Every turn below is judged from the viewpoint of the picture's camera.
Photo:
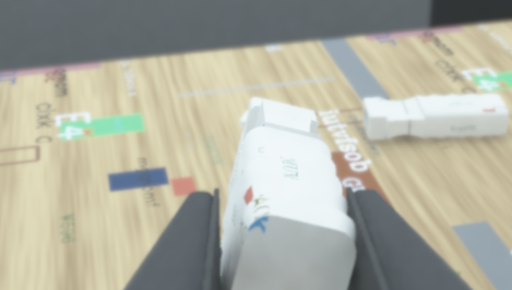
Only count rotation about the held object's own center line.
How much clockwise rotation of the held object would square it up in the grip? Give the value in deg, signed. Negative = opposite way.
-15
